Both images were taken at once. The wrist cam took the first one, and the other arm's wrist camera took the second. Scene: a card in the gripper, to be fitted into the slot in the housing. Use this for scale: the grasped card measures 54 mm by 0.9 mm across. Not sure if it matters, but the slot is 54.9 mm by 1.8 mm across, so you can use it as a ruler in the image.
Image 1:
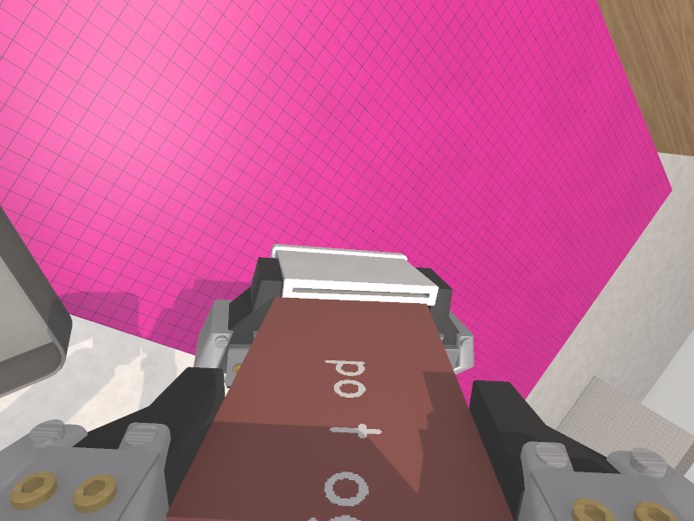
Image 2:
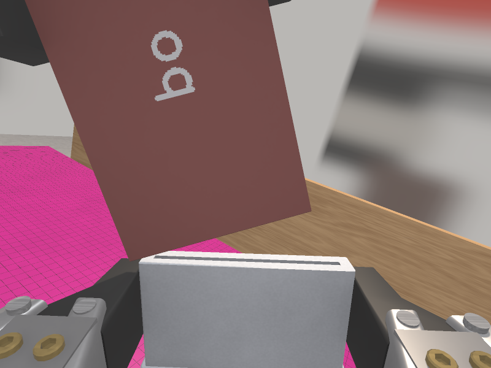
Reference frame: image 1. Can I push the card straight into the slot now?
Not yet. Tilt the card's rear end 16° to the right, pivoting on its tip. Roll it 7° clockwise, as seen from its rear end. Shift the card 7 mm to the right and 1 mm toward the bottom of the picture. Then push it straight in.
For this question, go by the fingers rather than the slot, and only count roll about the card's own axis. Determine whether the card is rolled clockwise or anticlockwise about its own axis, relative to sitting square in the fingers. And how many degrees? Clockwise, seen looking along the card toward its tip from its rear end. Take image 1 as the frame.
0°
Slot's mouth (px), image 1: (364, 293)
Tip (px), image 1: (350, 301)
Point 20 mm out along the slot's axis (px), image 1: (381, 316)
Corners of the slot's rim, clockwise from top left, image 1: (294, 287), (428, 293), (427, 297), (293, 292)
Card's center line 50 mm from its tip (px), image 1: (347, 385)
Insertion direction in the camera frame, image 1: [-0.25, -0.31, 0.92]
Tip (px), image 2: (221, 235)
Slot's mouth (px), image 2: (246, 260)
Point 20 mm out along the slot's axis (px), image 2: (248, 195)
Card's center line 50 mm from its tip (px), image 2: (166, 54)
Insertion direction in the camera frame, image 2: [-0.03, 0.97, 0.24]
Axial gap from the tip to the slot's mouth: 8 mm
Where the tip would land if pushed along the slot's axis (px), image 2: (221, 259)
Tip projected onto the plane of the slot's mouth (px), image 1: (345, 292)
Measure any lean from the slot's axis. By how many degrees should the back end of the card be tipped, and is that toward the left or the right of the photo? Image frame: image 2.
16°, toward the right.
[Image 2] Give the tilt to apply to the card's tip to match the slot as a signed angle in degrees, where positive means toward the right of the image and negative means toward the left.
-16°
